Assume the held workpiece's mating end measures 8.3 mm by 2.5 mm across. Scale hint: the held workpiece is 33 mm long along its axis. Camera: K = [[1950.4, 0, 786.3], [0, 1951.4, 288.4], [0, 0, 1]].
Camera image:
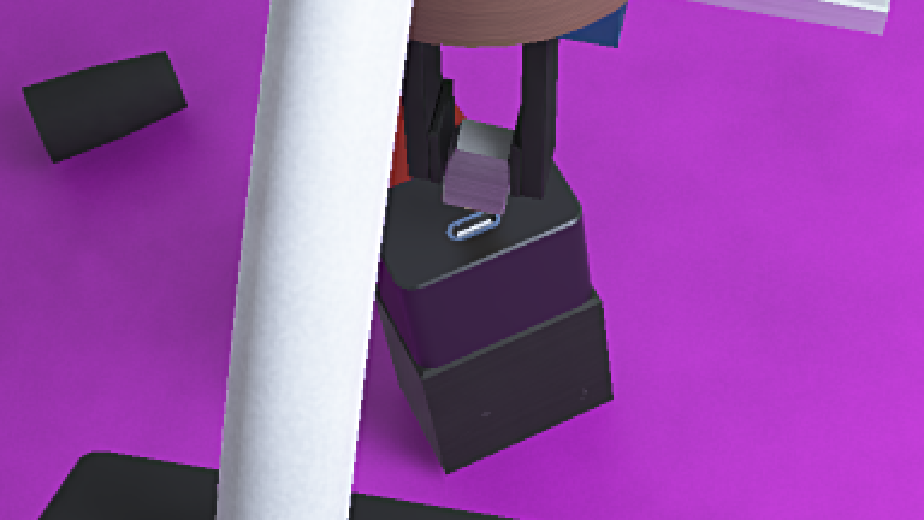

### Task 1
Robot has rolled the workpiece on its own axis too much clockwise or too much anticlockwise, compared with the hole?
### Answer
clockwise
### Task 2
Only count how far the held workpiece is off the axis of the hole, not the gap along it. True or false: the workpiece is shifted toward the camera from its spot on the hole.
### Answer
False
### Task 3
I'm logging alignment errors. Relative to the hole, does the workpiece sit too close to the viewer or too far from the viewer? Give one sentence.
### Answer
It sits too far from the viewer.
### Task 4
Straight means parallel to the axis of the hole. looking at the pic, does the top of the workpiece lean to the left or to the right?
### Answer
right
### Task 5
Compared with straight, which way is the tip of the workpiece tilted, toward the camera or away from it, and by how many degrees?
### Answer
Away from the camera, 20.3°
